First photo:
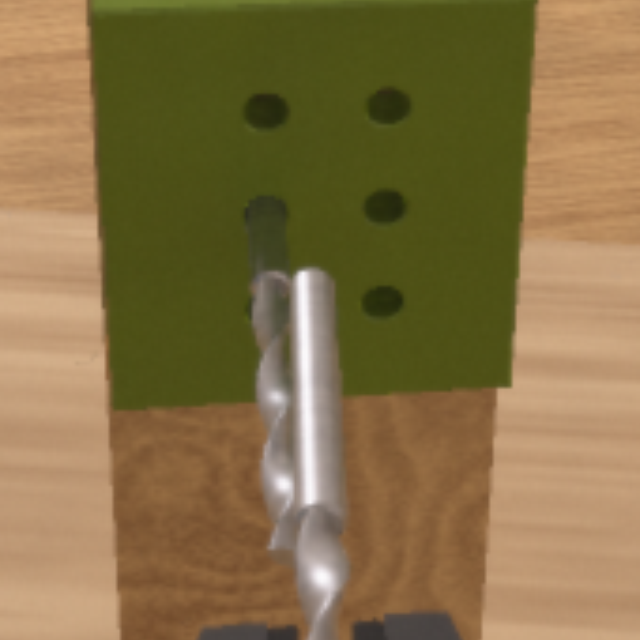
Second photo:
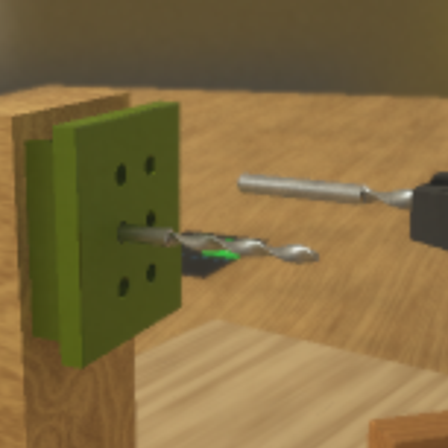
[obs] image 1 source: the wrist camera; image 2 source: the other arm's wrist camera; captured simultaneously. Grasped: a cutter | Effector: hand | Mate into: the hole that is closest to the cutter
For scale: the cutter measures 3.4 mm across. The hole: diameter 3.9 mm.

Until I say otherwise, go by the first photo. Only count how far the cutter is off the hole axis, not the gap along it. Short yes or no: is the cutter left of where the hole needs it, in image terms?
No

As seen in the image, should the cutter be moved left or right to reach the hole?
Left

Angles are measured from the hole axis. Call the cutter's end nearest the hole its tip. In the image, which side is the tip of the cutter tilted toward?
Right
